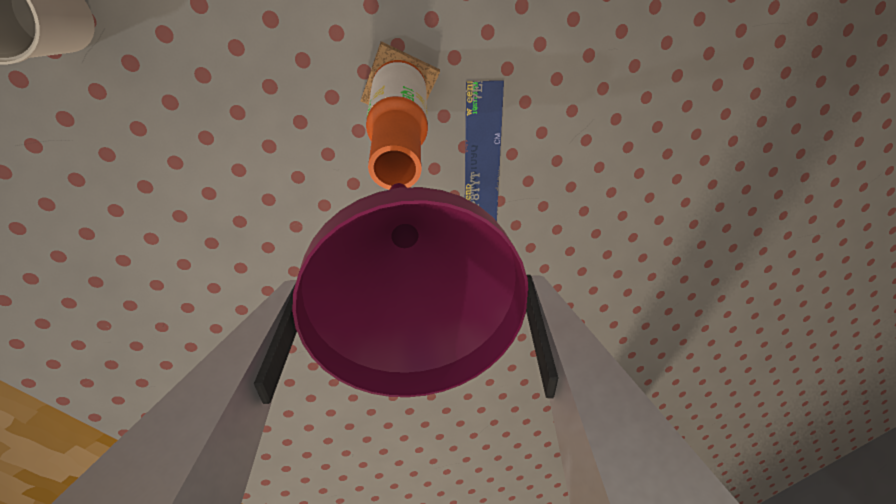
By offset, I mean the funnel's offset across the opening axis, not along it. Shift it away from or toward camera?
Toward

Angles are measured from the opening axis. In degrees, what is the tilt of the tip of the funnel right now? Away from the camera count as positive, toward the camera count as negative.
+18°

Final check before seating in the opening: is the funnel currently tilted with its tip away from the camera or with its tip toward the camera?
It is tilted with its tip 18° away from the camera.

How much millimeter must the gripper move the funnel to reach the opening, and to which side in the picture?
2.4 mm to the left

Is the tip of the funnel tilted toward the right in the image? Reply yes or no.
no

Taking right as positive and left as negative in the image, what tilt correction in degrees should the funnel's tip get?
3°
